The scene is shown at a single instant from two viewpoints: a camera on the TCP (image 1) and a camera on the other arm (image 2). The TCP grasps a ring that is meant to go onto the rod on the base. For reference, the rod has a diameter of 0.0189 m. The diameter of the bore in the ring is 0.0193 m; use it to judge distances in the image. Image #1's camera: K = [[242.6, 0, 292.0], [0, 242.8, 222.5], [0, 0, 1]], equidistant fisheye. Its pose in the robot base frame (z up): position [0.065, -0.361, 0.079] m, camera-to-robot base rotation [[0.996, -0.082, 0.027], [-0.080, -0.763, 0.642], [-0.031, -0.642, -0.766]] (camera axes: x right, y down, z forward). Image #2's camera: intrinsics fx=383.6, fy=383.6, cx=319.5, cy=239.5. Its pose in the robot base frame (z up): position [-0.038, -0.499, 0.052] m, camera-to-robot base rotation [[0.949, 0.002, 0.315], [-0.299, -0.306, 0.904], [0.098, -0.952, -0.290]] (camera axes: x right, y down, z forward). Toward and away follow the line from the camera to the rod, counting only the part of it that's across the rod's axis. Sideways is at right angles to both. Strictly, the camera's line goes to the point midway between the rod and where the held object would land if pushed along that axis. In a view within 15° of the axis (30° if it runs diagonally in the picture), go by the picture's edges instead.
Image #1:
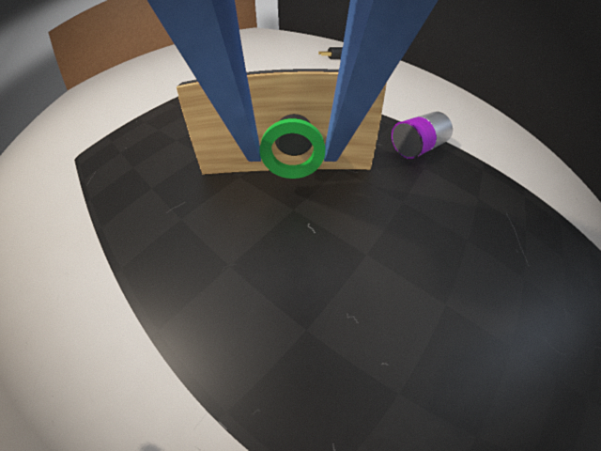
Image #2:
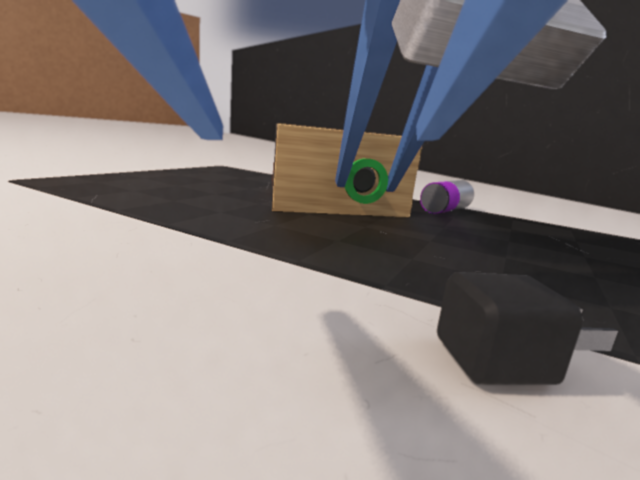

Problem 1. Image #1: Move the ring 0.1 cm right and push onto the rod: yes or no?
No. Swing the ring's back end 3.2° to the far side, pivoting on its leading end. Then make that move, and guide it straight on.
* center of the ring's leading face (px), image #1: (292, 147)
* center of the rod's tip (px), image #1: (294, 142)
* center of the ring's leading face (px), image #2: (365, 180)
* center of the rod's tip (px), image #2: (363, 179)
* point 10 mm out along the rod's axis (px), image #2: (368, 182)
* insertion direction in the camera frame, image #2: [-0.22, -0.31, 0.93]
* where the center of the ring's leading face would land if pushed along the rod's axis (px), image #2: (362, 179)
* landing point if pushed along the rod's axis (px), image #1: (292, 142)
